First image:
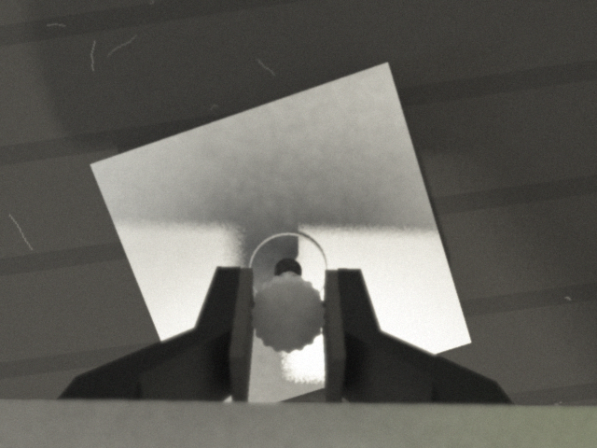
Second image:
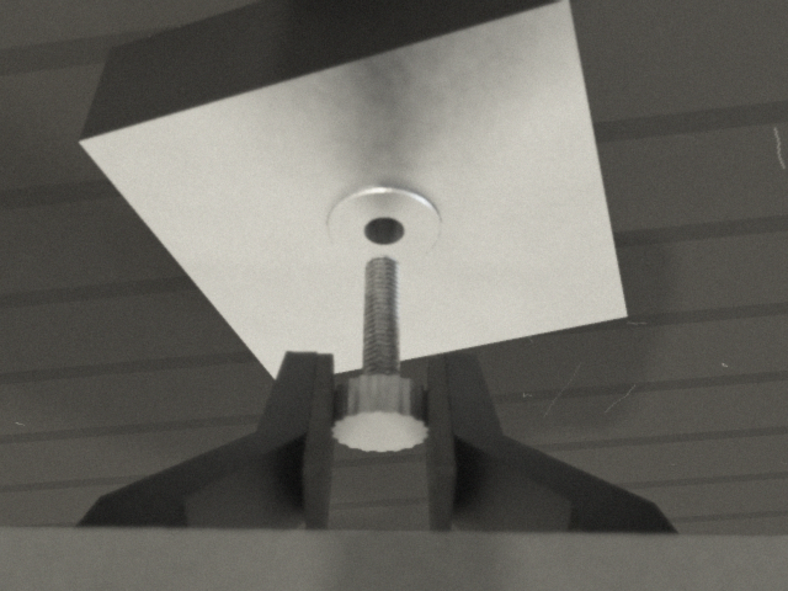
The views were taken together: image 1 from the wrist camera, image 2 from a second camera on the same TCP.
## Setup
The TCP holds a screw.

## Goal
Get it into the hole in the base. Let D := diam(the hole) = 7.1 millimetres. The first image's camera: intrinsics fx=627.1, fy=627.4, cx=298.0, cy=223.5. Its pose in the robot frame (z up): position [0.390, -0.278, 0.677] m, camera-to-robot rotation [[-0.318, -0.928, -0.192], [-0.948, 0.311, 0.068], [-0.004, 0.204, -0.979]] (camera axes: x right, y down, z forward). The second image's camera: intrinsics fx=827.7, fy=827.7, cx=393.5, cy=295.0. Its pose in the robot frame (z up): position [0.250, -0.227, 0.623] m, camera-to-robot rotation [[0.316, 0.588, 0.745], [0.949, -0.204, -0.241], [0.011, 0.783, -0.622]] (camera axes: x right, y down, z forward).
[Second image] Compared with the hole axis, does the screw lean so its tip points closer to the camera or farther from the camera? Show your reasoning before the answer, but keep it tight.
Tip at (382, 264)
30 mm back along its center line: (380, 431)
If it were straight, that would be at (383, 422)
The difference has a component of 9.2 px farther from the camera
At about 3.43 px/mm, that's 9.2 / 3.43 = 2.7 mm
Its rear end leans asin(2.7 / 30) = 5° that way, so its tip points closer to the camera
Answer: Closer
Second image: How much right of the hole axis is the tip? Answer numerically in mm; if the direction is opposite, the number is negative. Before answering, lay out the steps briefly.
Tip at (382, 264), hole at (384, 231)
Gap along the axis ≈ 8.1 mm
Pushed straight in, it lands at (382, 228)
Its miss has a component of 1.6 px left
Scale that way ≈ 5.78 px/mm
Offset = 1.6 / 5.78 = 0.3 mm
Answer: -0.3
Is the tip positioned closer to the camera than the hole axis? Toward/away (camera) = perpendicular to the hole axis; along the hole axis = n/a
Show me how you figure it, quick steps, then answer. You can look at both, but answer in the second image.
The second image: tip at (382, 264), hole at (384, 231)
The first image: tip at (288, 283), hole at (288, 271)
Let g be the gap along the axis, d the offset away from the second image's camera, and s the offset to the right in the second image
s ≈ -0.3 mm
In the second image it looks 5.5 mm out along the axis: 0.73 g + 0.68 d = 5.5
In the first image it looks 2.8 mm out along the axis: 0.28 g - 0.96 d + 0.06 s = 2.8
Solving: g = 8.1 mm, d = -0.6 mm
Answer: Yes
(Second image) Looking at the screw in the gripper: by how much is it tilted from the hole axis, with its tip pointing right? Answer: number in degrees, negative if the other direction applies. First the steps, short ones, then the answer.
Tip at (382, 264)
30 mm back along its center line: (380, 431)
If it were straight, that would be at (383, 422)
The difference has a component of 3.2 px left
At about 6.88 px/mm, that's 3.2 / 6.88 = 0.5 mm
Its rear end leans asin(0.5 / 30) = 1° that way, so its tip points right
Answer: 1
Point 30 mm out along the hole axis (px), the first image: (285, 312)
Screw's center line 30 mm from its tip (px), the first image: (288, 316)
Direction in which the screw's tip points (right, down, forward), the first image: [-0.01, -0.12, 0.99]
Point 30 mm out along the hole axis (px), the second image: (384, 377)
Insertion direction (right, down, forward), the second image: [-0.01, -0.78, 0.62]
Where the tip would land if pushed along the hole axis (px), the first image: (289, 274)
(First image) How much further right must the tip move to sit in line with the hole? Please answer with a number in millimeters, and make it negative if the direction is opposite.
-0.3
